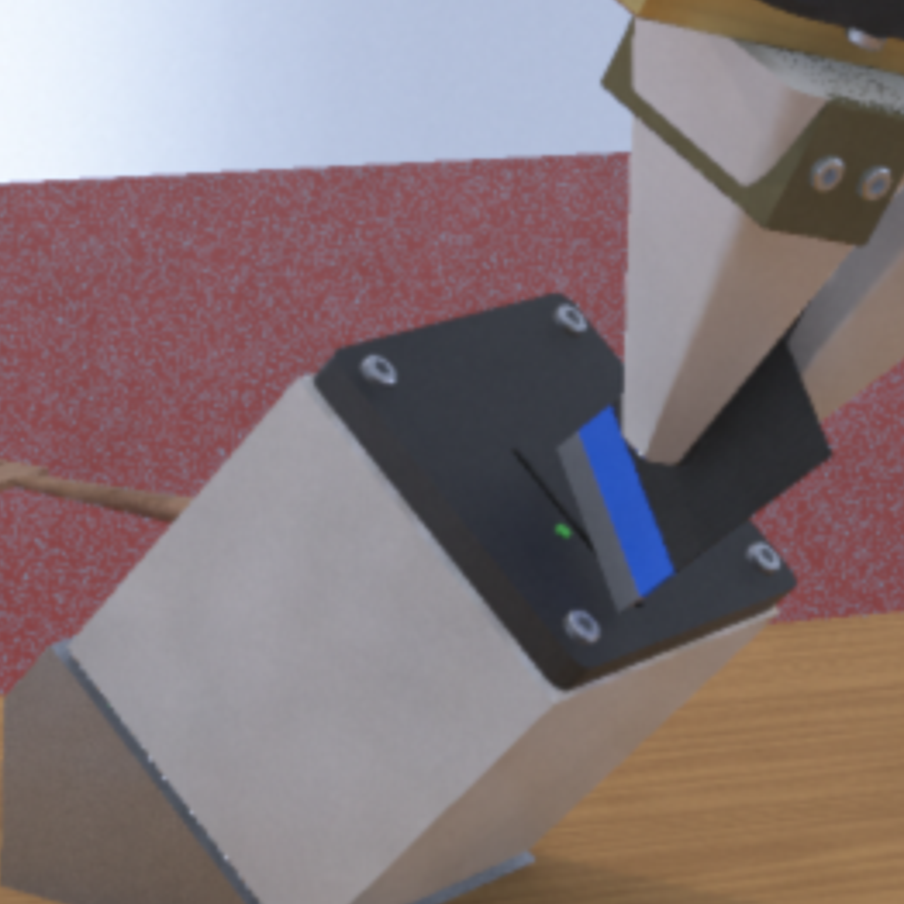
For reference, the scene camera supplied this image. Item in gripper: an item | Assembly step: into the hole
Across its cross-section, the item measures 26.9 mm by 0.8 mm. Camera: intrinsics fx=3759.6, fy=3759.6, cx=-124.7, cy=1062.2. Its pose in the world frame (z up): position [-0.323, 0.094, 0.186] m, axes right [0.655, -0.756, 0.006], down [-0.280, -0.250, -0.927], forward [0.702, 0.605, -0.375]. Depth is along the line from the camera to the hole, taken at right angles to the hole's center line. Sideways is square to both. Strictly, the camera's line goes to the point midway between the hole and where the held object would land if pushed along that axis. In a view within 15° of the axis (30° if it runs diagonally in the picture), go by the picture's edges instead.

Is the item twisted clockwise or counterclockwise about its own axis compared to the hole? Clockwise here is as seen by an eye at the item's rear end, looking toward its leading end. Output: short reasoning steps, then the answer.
Across its leading end, its midline runs from [559, 450] to [619, 611]
Matched to the hole, that would run from [537, 449] to [641, 611]
So it's rolled about 23° clockwise
So: Clockwise

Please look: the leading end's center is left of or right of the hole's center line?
Right

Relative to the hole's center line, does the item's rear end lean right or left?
Right

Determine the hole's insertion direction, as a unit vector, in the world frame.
[0.00, 0.65, -0.76]

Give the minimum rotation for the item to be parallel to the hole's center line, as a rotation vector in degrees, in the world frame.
[-7, -3, -2]

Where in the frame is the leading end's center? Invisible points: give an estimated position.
[589, 530]

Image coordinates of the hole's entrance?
[577, 527]

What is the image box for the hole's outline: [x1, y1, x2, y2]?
[512, 449, 642, 606]

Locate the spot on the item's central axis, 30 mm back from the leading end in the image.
[756, 400]

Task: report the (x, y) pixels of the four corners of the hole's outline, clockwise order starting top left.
[512, 450], [518, 449], [642, 604], [637, 606]

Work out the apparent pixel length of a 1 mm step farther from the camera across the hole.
3.8

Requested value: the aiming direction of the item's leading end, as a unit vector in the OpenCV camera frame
[-0.59, 0.46, 0.66]

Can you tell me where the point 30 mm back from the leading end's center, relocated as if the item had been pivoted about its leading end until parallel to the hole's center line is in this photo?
[734, 381]

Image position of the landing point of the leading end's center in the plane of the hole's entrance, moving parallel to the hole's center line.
[580, 538]

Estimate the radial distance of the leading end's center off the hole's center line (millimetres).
2.1 mm
